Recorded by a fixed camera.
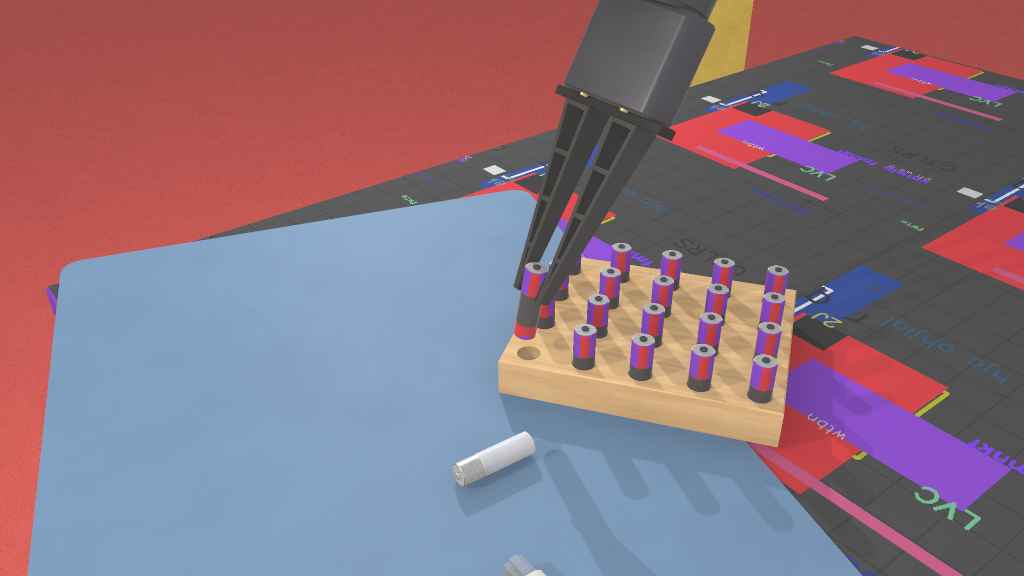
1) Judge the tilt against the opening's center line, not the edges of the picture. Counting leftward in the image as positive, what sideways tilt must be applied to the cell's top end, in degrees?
8°

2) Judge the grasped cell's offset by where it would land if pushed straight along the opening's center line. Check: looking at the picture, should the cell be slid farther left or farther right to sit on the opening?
Farther right
